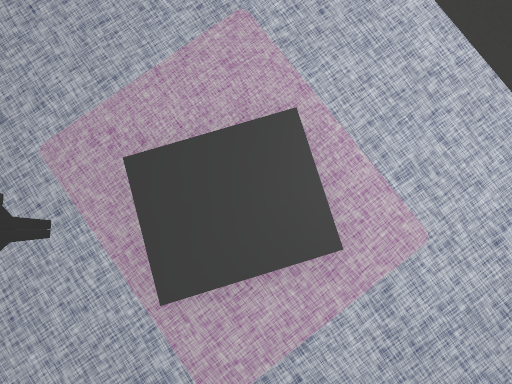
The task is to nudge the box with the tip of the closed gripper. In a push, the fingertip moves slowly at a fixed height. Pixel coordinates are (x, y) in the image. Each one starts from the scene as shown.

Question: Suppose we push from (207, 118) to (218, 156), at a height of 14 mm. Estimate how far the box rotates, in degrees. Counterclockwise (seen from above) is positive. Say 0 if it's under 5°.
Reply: 0

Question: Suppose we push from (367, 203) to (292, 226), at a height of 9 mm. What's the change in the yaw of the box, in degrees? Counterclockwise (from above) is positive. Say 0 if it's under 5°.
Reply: -13
